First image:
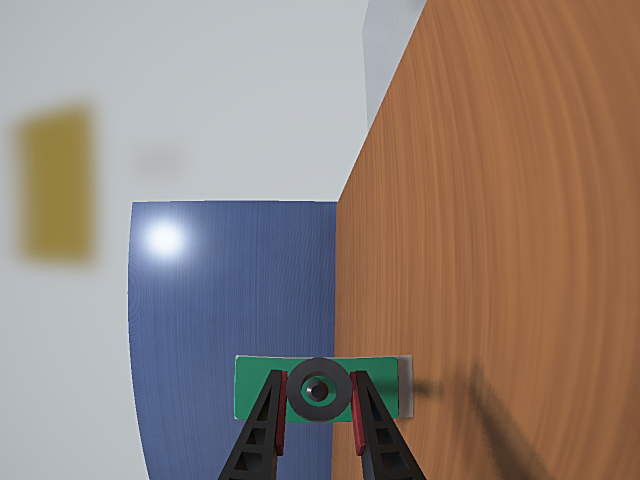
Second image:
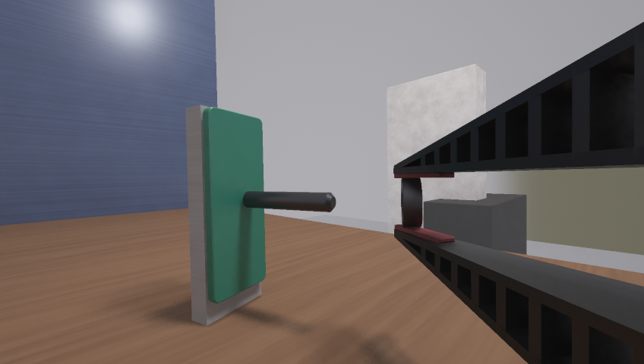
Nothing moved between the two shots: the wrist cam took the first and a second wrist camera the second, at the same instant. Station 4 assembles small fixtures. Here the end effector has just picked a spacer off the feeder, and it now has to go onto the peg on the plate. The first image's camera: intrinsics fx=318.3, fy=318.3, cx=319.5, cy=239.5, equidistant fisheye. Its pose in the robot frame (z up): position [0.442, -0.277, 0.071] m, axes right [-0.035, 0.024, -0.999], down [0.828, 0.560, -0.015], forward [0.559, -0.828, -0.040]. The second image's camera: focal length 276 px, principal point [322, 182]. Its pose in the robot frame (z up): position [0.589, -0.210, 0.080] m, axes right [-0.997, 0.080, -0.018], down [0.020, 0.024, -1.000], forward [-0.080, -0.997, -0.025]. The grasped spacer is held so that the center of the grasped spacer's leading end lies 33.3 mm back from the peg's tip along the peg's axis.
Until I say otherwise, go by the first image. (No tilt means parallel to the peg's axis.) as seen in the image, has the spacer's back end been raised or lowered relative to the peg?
it's been raised.
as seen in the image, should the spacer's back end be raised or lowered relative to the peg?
it should be lowered.
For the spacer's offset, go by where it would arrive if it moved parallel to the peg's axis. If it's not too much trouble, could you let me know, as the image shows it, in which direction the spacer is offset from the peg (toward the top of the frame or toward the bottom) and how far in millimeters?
Toward the top of the frame, 2 mm
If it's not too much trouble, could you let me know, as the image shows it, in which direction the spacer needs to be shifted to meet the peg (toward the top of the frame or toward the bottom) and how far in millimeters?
Toward the bottom of the frame, 2 mm
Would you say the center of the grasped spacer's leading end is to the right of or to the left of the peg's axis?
left
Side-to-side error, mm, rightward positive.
-1 mm
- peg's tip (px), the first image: [317, 391]
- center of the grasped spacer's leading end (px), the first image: [318, 392]
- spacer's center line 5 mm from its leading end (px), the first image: [319, 390]
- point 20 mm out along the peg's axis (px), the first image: [319, 395]
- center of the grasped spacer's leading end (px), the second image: [401, 202]
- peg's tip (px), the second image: [333, 202]
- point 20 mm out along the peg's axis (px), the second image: [371, 203]
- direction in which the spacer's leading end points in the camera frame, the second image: [-0.97, 0.02, 0.25]
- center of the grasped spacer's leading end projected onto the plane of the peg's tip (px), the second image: [335, 200]
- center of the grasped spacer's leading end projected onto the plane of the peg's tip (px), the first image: [315, 386]
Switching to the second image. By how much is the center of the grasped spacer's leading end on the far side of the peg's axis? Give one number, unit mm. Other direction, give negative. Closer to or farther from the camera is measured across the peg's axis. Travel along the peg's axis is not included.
2
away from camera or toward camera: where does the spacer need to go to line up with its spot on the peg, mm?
toward camera, 2 mm
